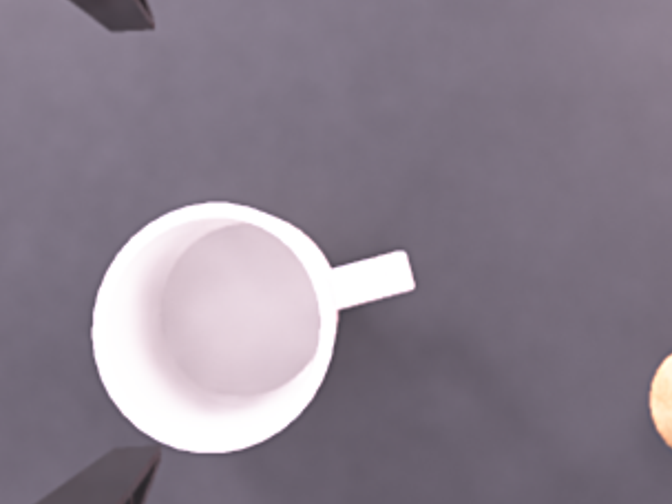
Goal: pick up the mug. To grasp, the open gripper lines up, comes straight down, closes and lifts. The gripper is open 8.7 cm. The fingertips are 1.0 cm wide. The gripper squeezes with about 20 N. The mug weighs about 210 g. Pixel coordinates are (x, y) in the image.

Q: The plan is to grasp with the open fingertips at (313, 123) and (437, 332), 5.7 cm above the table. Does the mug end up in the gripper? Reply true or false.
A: true
